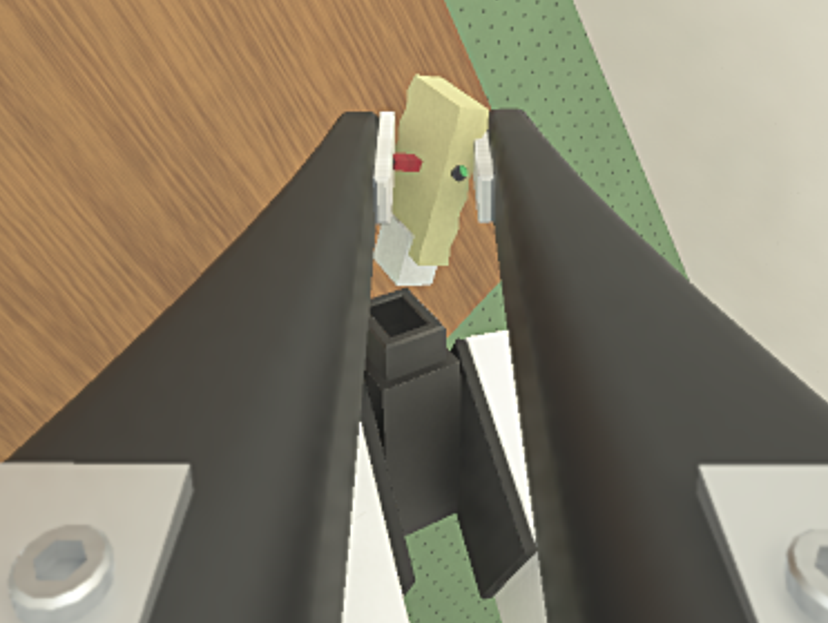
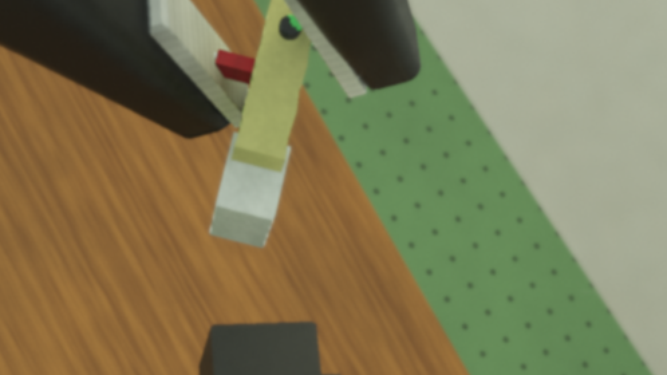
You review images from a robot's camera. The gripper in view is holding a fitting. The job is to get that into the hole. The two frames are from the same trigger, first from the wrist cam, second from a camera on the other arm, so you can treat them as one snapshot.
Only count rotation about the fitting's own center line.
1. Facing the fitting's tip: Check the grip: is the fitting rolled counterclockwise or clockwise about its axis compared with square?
Clockwise

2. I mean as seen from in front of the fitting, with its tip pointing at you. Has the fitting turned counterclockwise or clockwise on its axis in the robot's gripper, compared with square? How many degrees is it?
30° clockwise

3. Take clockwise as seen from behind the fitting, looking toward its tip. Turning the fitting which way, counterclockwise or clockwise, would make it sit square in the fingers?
Clockwise

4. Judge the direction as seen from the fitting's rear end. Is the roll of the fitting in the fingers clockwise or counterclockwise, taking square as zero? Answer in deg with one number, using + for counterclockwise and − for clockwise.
+30
